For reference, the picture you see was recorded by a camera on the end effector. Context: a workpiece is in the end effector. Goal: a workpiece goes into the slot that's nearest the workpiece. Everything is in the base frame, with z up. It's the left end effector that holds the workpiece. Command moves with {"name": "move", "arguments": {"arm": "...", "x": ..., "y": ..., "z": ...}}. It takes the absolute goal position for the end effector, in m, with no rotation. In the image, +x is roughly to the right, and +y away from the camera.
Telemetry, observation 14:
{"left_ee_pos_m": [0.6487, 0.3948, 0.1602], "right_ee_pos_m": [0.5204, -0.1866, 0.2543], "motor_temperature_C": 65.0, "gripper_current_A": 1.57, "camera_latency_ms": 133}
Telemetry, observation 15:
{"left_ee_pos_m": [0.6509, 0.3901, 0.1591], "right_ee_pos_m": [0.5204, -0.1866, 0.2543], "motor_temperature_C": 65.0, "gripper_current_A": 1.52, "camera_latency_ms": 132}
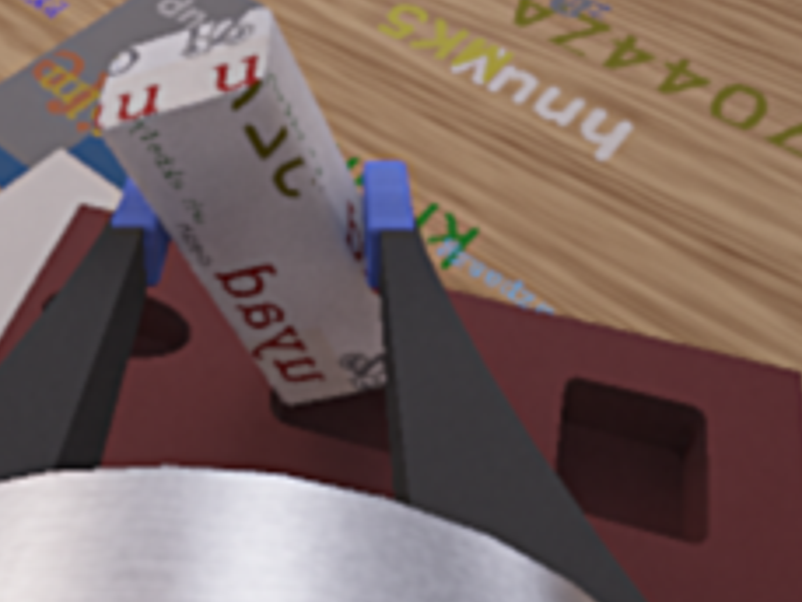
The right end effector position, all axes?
[0.5204, -0.1866, 0.2543]
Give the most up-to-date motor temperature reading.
65.0 C
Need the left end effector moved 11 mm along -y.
{"name": "move", "arguments": {"arm": "left", "x": 0.6509, "y": 0.3791, "z": 0.1591}}
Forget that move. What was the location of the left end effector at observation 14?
[0.6487, 0.3948, 0.1602]
